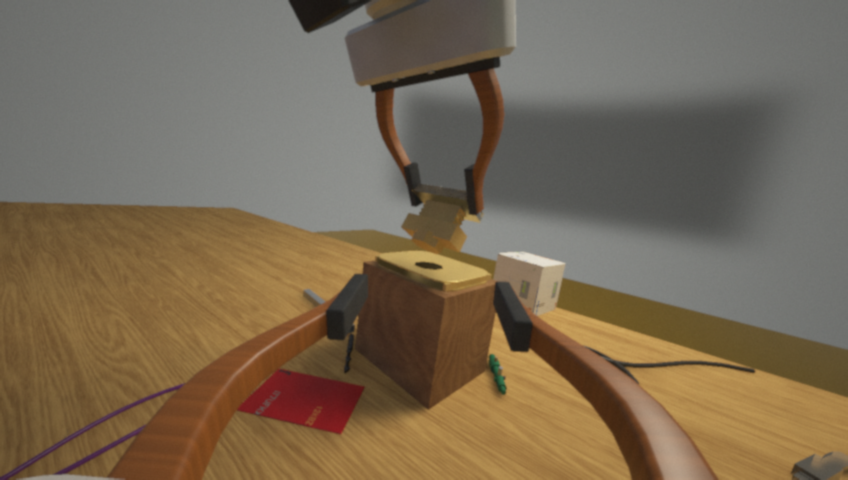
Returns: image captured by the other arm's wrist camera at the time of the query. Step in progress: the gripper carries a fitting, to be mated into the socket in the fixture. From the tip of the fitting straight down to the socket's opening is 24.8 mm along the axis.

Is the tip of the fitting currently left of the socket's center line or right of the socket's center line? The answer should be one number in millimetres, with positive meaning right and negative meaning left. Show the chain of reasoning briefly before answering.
Leading end at (425, 246), socket at (428, 265)
Gap along the axis ≈ 24.8 mm
Pushed straight in, it lands at (421, 273)
Its miss has a component of 5.8 px left
Scale that way ≈ 1.06 px/mm
Offset = 5.8 / 1.06 = 5.5 mm
Answer: -5.5

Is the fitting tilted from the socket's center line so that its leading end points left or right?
Left

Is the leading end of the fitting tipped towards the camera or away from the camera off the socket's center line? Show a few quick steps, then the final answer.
If it were straight, the fitting would be seen about 79° from end-on
It's seen about 103° from end-on
Its rear end leans 103 - 79 = 24° away from the camera, so its leading end points towards the camera
Answer: Towards
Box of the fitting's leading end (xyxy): [411, 238, 439, 254]
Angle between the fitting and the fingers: 56°
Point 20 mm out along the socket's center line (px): (431, 246)
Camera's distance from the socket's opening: 29.0 cm
